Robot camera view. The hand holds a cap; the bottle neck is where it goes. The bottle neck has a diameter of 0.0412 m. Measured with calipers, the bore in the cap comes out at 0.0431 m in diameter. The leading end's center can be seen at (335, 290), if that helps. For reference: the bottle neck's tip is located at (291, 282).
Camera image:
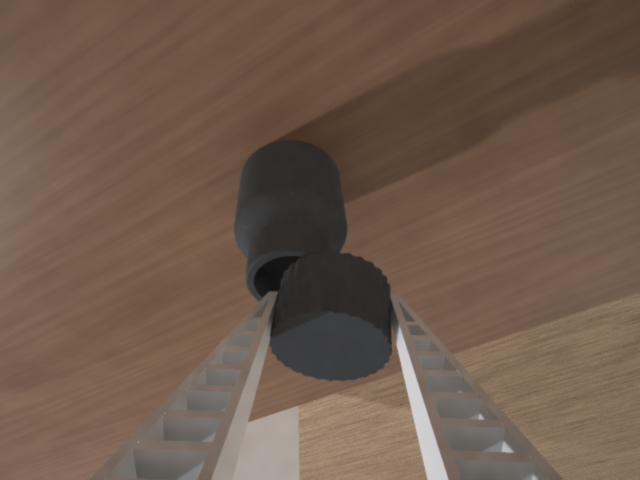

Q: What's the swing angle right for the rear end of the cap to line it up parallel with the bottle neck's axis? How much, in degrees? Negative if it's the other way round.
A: 9
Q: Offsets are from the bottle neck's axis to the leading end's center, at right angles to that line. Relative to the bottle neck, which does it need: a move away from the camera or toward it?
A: toward
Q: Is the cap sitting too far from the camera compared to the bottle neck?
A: Yes
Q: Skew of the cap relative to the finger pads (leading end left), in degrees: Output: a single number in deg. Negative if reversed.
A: -4
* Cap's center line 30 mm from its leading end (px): (329, 348)
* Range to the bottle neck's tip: 19.6 cm
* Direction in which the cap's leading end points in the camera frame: [0.10, -0.68, 0.73]
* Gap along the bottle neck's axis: 5 mm
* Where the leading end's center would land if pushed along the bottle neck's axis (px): (334, 281)
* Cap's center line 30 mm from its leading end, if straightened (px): (341, 348)
